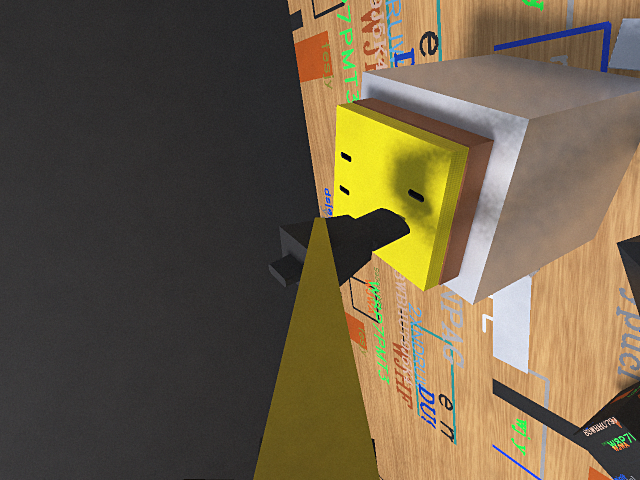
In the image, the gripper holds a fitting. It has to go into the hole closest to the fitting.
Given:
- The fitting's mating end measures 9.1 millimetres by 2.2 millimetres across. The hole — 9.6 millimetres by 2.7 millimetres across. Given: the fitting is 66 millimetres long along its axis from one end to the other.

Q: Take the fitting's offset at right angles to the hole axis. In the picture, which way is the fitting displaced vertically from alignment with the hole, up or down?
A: Down
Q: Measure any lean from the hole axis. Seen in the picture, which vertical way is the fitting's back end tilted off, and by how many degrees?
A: Down, 4°
